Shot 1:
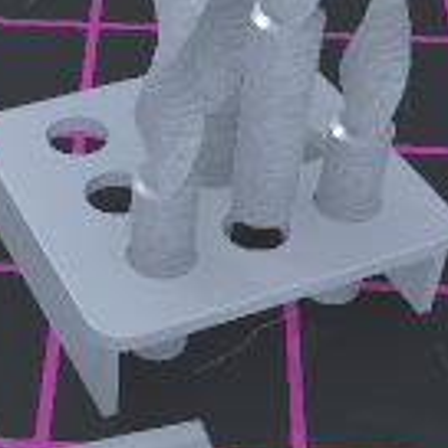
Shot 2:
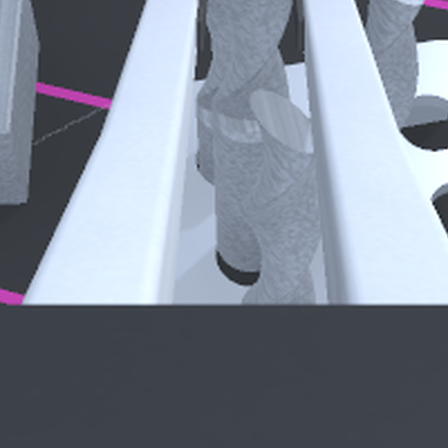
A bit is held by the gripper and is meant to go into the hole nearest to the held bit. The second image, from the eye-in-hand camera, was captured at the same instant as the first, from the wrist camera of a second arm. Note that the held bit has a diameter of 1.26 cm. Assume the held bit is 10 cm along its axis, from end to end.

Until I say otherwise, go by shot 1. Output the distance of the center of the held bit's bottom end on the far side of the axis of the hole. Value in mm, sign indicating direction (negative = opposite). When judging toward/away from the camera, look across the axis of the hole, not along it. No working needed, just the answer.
0.0
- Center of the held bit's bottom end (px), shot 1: [261, 211]
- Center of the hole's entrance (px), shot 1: [256, 227]
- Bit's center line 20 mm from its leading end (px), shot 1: [272, 128]
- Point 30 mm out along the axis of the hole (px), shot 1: [273, 102]
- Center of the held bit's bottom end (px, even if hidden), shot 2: [250, 243]
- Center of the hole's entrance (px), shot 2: [251, 252]
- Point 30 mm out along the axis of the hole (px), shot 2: [251, 167]
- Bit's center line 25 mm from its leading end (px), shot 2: [250, 171]
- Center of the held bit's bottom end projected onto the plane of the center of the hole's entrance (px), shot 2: [250, 255]
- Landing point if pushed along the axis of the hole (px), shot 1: [258, 228]
